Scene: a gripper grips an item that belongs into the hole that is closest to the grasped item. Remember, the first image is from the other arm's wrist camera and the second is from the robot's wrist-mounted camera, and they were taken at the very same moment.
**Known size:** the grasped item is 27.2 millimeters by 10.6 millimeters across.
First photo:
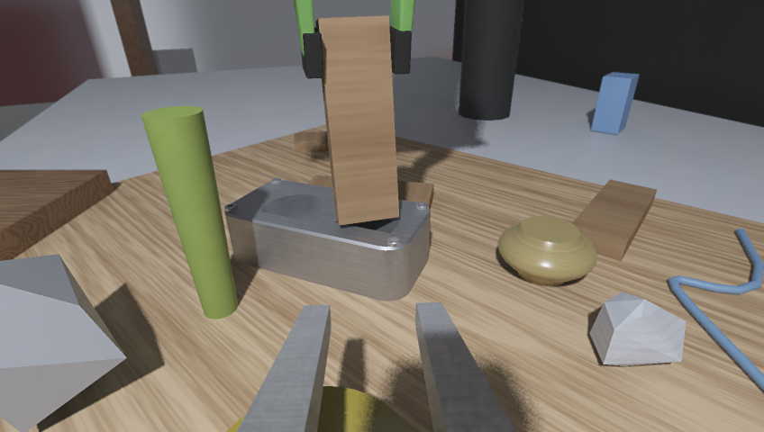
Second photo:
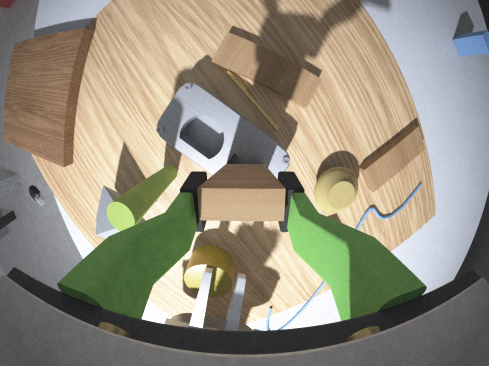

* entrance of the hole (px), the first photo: (367, 222)
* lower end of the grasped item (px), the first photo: (367, 217)
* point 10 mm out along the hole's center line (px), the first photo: (366, 202)
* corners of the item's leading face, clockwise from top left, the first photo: (335, 217), (393, 210), (399, 216), (339, 225)
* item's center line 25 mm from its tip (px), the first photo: (363, 163)
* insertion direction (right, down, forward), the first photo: [0.01, 0.89, 0.46]
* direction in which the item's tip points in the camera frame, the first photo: [0.06, 0.94, 0.32]
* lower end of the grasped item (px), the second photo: (245, 171)
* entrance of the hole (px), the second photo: (245, 170)
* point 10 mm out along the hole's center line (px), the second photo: (245, 174)
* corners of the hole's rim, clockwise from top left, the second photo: (234, 152), (264, 175), (255, 187), (225, 164)
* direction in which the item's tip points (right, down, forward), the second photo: [0.02, -0.19, 0.98]
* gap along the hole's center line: 2.5 mm
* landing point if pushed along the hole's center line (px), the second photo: (245, 170)
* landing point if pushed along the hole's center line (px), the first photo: (367, 222)

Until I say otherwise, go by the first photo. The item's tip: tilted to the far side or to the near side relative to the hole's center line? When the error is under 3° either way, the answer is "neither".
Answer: near side

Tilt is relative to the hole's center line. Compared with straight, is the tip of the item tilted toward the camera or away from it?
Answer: The tip is tilted 8.6° toward the camera.

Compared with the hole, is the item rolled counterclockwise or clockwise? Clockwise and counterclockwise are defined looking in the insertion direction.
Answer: counterclockwise

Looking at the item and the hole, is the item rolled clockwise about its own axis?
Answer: no

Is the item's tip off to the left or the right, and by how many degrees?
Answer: The right, 2.3°

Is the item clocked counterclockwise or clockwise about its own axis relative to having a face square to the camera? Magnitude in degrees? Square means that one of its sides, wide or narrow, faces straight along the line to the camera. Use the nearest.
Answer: 10.5° counterclockwise
